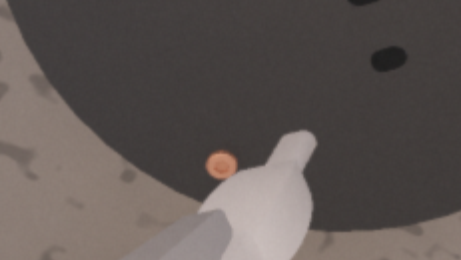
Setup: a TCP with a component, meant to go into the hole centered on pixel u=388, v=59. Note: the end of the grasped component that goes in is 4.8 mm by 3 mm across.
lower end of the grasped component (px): (298, 142)
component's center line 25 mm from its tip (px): (243, 238)
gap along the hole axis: 26.8 mm
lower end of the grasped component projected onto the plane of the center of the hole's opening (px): (297, 62)
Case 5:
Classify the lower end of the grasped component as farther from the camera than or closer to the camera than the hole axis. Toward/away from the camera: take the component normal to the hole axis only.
closer
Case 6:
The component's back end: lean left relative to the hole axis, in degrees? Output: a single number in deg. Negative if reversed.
14
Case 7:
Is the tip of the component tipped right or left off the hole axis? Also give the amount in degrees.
right, 14°
